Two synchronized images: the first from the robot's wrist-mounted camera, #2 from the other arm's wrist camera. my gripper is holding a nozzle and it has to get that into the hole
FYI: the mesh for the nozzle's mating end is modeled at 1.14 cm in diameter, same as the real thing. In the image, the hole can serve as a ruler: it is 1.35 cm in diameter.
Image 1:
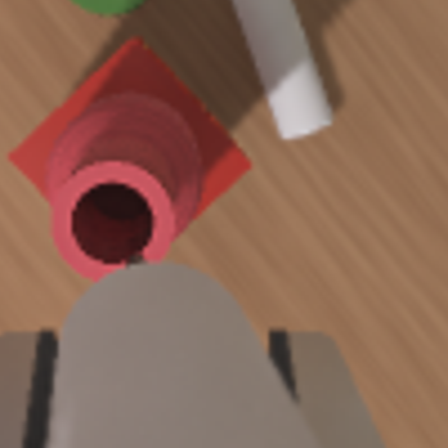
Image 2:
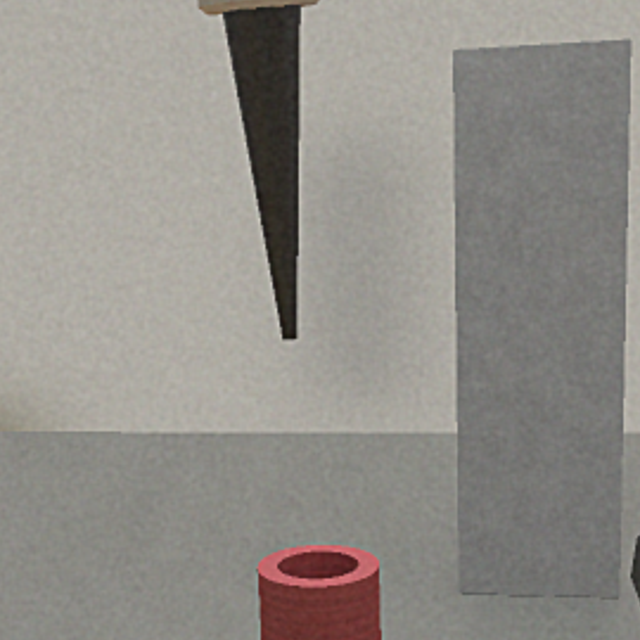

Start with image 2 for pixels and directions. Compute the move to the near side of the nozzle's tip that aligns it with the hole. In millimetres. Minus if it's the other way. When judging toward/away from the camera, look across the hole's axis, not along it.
-3.5

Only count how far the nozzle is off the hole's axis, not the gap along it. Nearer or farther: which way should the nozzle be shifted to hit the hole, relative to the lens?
Farther
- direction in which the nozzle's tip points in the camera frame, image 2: [0.09, 0.96, 0.27]
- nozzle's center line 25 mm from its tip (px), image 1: (144, 302)
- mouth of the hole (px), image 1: (112, 223)

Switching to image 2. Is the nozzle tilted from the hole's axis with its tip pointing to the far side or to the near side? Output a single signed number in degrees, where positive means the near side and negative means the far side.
-2
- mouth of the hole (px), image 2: (318, 564)
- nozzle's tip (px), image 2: (289, 339)
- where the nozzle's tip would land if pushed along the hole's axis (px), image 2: (299, 572)
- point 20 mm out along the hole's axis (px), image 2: (313, 447)
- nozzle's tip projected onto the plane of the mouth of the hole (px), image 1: (141, 220)
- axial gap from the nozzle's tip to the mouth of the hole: 38.4 mm

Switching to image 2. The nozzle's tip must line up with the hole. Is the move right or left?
right

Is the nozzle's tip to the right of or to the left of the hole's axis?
left
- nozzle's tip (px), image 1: (136, 262)
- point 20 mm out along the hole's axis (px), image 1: (107, 243)
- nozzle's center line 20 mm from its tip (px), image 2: (278, 209)

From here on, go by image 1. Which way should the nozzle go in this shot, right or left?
It should go left.
